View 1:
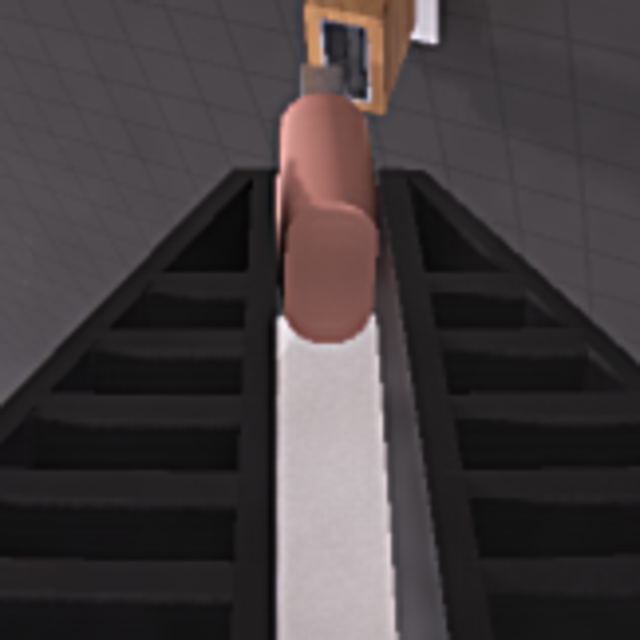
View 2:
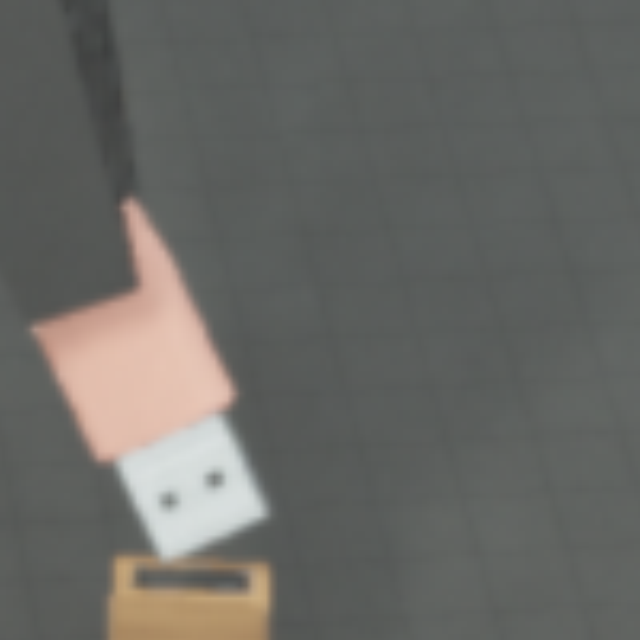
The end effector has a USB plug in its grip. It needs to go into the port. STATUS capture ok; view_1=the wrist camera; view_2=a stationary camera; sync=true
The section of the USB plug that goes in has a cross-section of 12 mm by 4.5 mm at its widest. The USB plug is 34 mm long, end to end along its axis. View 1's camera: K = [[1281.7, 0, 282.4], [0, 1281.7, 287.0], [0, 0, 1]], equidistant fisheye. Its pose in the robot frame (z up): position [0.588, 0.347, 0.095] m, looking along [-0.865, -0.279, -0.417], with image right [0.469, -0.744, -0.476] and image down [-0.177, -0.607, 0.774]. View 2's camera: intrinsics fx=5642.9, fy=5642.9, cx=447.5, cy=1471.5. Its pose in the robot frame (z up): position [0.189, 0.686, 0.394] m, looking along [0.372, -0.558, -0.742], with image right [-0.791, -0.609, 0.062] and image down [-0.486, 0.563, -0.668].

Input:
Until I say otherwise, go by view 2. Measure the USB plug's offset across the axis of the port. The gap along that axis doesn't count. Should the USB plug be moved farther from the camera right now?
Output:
Yes
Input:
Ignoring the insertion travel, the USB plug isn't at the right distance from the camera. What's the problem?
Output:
It's too close to the camera.
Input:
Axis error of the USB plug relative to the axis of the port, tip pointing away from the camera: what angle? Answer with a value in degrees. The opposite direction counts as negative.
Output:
-21
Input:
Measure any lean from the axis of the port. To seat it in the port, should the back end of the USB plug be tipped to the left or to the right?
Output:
right
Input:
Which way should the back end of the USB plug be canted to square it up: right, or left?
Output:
It should be canted right.
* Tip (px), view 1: x=319, y=115
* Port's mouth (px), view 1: x=345, y=61
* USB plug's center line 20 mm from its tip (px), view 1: x=324, y=198
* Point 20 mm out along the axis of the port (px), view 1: x=288, y=206
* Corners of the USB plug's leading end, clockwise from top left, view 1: x=300, y=63, x=342, y=64, x=337, y=165, x=296, y=164
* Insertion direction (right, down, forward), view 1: [0.32, -0.83, 0.46]
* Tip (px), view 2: x=218, y=536
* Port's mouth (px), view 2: x=191, y=580
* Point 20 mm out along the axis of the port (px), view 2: x=198, y=408
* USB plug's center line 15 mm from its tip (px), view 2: x=155, y=404
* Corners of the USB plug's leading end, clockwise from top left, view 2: x=169, y=555, x=272, y=508, x=267, y=516, x=164, y=564
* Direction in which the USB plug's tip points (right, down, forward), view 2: [0.42, 0.86, 0.28]
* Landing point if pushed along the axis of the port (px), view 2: x=216, y=587
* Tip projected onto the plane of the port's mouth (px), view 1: x=335, y=74
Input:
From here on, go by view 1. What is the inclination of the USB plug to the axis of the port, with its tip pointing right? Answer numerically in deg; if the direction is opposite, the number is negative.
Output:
-10
